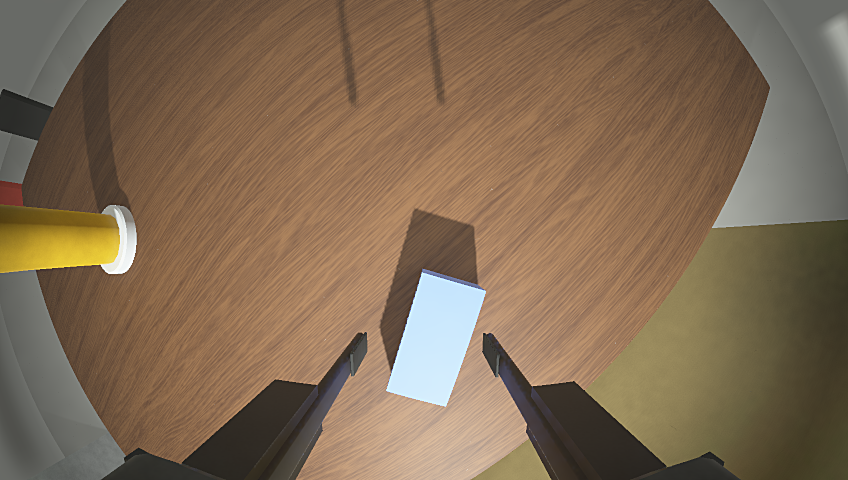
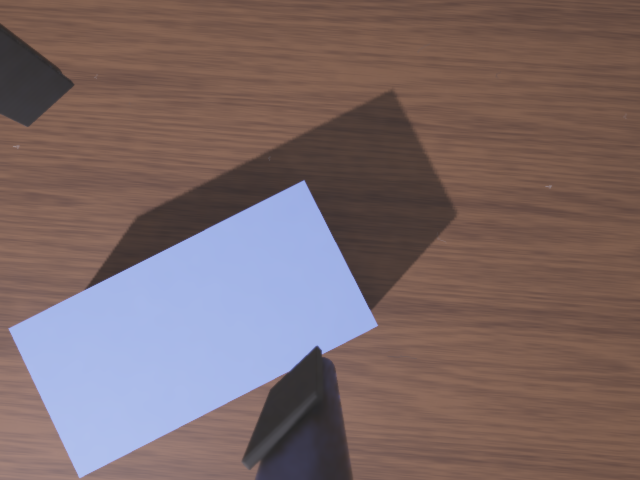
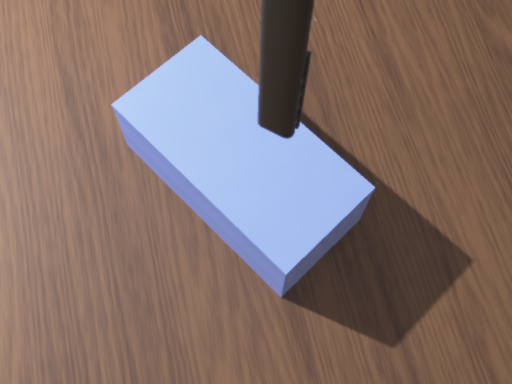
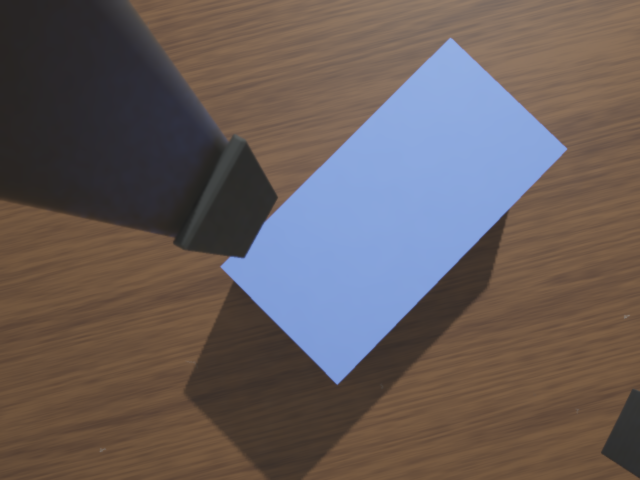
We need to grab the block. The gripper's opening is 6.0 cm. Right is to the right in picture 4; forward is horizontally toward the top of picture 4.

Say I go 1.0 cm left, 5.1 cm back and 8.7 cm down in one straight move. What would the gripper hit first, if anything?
Nothing
